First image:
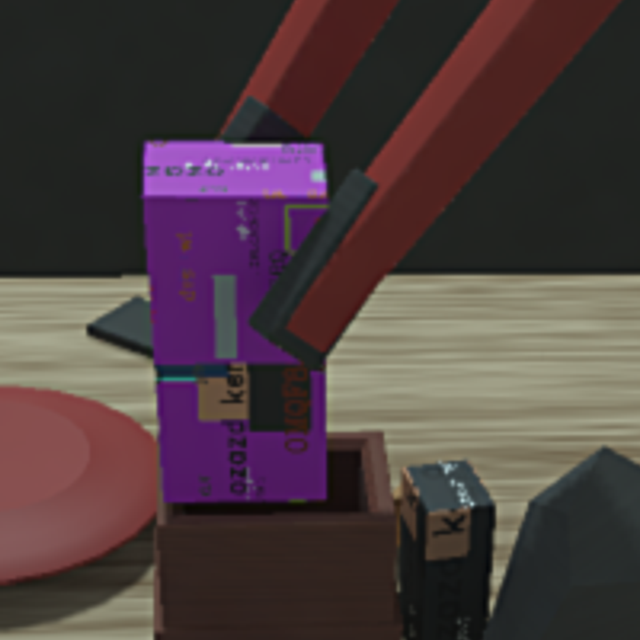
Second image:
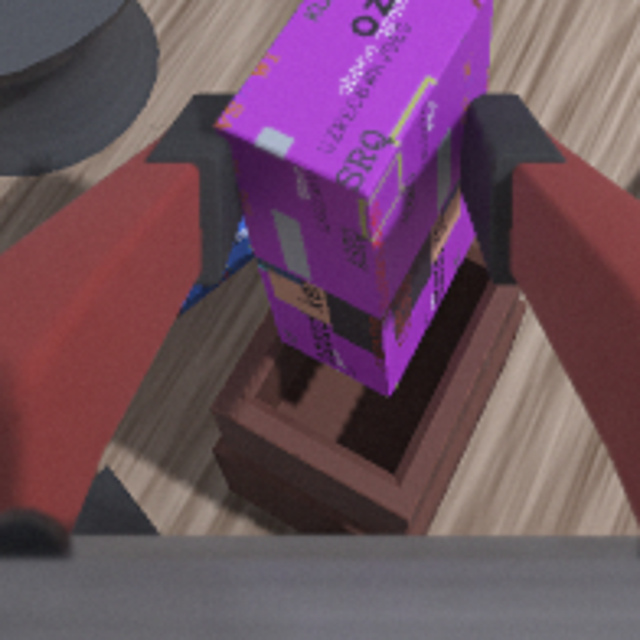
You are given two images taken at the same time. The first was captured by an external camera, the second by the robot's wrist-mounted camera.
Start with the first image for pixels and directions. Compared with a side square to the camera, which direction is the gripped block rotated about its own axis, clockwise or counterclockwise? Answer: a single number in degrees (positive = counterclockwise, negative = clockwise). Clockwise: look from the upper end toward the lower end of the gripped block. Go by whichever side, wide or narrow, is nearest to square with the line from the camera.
0

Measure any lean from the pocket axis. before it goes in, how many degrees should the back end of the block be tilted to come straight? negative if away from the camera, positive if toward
-4°

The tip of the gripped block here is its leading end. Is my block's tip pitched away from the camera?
Yes.

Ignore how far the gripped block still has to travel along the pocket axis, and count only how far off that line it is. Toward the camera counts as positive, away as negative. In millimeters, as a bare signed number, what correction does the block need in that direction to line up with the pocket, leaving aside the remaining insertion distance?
-3.1

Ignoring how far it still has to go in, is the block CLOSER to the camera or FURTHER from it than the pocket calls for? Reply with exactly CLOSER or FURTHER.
CLOSER

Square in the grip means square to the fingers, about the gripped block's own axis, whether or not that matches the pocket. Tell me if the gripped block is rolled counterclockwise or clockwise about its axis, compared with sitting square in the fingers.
Clockwise

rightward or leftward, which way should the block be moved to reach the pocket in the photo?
rightward

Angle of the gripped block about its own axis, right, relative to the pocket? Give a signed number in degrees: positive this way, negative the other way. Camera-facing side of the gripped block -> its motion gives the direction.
-1

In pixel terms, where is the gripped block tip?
(244, 472)

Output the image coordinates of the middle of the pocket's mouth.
(274, 475)

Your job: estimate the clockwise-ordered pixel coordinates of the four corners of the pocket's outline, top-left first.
(181, 444), (361, 442), (370, 508), (181, 511)

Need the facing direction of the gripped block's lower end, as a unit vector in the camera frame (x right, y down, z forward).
[-0.07, 0.72, 0.69]

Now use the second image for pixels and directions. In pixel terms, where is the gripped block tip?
(382, 284)

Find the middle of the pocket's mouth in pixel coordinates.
(378, 328)

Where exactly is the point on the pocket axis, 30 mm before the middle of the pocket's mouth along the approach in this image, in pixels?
(381, 269)

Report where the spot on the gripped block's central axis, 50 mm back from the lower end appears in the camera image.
(369, 157)

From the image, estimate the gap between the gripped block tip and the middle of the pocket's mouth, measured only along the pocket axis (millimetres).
2.9 mm

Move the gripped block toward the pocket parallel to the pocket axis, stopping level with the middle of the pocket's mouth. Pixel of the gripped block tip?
(382, 289)

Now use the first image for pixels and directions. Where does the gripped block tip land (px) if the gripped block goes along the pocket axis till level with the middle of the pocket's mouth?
(244, 483)

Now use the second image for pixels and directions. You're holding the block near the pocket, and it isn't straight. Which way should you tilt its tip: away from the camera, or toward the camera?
away

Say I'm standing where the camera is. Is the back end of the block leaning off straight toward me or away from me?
Away
